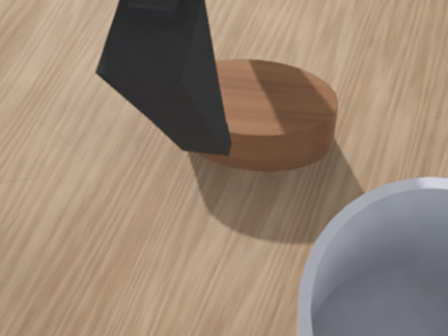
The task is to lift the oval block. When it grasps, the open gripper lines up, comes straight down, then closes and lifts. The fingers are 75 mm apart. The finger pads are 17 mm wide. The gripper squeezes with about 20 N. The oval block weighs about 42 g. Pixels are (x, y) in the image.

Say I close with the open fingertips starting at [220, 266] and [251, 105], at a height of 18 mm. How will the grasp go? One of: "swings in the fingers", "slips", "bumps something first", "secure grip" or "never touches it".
bumps something first
